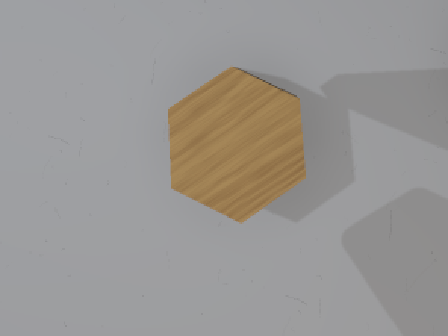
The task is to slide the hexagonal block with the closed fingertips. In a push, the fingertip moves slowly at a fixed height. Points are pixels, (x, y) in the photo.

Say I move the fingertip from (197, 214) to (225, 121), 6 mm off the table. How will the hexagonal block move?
It slides, and turns clockwise by about 35° (seen from above).
